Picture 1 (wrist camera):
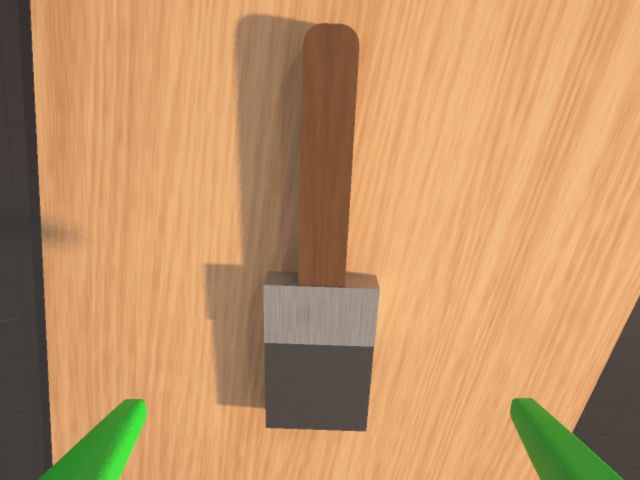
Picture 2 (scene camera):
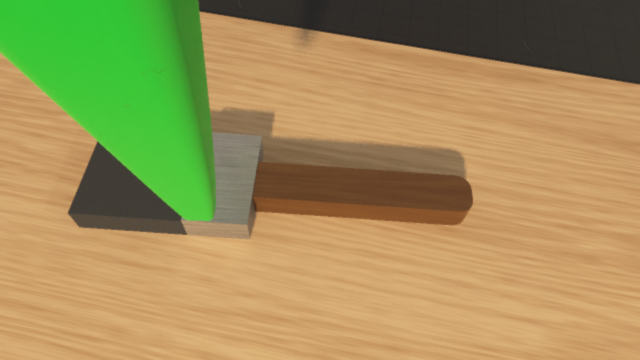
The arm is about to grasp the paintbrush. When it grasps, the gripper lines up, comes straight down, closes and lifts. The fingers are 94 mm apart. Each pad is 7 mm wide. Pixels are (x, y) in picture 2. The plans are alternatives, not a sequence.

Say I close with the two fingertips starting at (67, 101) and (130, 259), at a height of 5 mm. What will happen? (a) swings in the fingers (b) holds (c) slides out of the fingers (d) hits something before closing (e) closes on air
c

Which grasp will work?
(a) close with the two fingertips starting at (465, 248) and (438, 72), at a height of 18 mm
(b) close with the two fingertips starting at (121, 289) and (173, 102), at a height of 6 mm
(b)

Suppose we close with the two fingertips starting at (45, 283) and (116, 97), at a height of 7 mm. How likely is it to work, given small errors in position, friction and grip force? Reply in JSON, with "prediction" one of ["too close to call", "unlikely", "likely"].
{"prediction": "too close to call"}

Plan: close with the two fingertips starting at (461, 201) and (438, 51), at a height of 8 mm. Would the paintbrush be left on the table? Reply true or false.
true

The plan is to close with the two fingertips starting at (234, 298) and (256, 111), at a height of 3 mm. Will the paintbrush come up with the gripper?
Yes

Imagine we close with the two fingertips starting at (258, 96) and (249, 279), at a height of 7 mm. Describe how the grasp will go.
It's held firmly, and lifts cleanly.

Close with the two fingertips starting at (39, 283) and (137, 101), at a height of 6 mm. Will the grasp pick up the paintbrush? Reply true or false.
true

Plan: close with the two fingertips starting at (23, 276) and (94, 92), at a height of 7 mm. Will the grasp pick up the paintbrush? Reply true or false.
false
